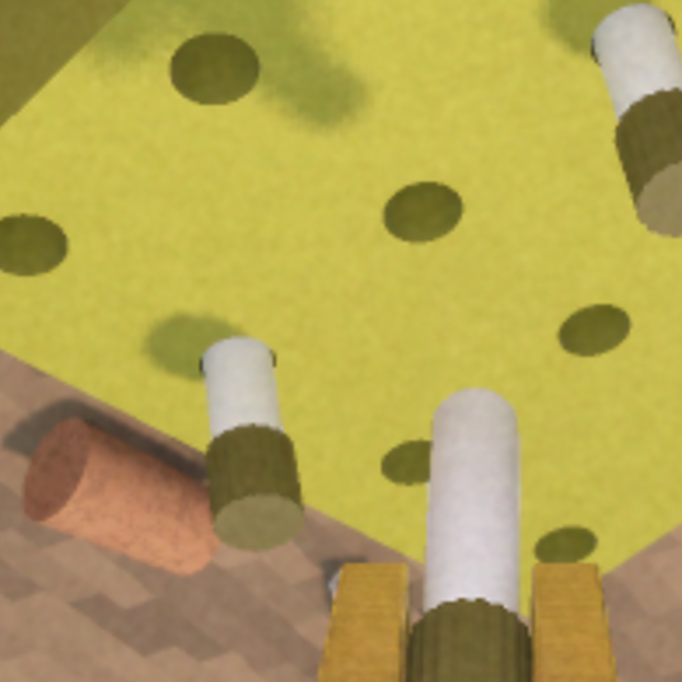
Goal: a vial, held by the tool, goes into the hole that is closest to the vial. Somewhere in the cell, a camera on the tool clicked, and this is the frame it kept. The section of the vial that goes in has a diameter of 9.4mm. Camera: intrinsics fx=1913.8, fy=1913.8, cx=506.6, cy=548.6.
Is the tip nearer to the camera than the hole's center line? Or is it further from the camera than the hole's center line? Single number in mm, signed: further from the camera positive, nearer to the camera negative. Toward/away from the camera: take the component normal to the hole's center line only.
-10.0
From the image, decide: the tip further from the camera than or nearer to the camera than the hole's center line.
Nearer
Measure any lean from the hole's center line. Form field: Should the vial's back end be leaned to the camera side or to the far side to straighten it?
The back end should be leaned 17° to the far side.
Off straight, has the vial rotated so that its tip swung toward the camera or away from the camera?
Away from the camera
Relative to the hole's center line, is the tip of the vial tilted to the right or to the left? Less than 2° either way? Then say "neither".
Right
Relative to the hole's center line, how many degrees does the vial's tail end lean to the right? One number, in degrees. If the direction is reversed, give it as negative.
-8
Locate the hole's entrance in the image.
(422, 212)
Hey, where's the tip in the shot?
(475, 420)
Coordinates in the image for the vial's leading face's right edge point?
(513, 414)
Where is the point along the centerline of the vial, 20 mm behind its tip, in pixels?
(472, 530)
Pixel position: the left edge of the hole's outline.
(383, 221)
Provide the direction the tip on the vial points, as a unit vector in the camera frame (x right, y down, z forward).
[0.00, -0.61, 0.79]
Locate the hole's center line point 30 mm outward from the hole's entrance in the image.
(461, 386)
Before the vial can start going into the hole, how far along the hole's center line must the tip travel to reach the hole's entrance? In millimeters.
44.0 mm
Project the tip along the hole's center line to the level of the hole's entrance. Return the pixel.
(414, 153)
